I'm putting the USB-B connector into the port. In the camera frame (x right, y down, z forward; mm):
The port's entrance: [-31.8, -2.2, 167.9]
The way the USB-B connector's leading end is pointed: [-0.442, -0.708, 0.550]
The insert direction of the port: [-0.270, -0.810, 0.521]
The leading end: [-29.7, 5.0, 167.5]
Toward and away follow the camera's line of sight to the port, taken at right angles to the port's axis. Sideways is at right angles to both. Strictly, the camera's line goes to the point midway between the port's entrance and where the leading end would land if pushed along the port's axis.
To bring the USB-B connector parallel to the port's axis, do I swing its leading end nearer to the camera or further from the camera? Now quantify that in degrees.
5° nearer
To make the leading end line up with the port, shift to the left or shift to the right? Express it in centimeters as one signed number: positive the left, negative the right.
0.04
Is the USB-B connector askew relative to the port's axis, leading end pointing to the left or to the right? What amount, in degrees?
10° left
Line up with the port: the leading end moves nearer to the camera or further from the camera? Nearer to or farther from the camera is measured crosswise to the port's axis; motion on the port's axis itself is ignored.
Nearer
